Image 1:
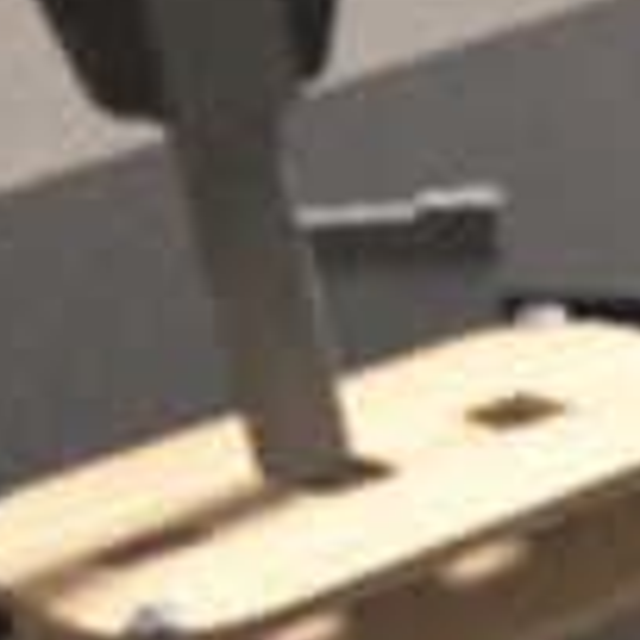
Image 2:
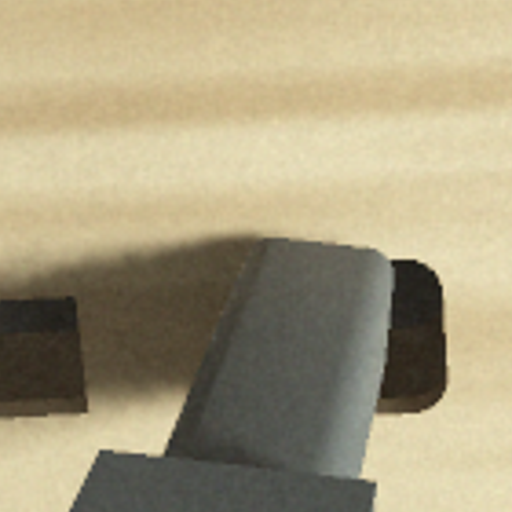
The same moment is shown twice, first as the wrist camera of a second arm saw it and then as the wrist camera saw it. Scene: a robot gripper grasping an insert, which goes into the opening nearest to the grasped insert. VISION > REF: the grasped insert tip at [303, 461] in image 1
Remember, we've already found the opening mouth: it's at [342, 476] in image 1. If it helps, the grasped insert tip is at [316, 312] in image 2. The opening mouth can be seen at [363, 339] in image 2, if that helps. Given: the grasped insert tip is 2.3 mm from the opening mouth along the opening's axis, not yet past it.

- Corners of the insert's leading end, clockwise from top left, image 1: [247, 464], [324, 435], [360, 458], [282, 488]
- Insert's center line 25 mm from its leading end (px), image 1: [256, 268]
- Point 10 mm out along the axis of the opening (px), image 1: [330, 399]
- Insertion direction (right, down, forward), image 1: [0.11, 0.90, 0.42]
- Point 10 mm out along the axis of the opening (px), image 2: [361, 390]
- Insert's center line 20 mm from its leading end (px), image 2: [282, 418]
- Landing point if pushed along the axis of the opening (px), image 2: [317, 301]
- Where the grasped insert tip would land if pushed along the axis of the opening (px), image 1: [306, 478]
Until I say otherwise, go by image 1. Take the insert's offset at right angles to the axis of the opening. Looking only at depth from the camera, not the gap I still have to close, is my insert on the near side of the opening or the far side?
It's on the far side.
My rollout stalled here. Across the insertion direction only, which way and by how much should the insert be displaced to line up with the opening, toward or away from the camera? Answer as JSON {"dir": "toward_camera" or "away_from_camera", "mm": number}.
{"dir": "toward_camera", "mm": 1}
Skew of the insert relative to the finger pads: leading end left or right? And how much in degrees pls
4 degrees right
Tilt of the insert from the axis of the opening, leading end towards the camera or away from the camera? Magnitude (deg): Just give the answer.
2 degrees away
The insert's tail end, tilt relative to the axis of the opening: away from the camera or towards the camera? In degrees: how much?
2 degrees towards
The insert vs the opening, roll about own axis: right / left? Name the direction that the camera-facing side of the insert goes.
Left
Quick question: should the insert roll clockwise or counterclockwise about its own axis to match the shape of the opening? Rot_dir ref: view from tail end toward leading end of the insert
Counterclockwise
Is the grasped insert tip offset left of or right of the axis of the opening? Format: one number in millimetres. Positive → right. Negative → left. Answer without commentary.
-4
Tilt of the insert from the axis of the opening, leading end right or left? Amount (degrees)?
4 degrees right
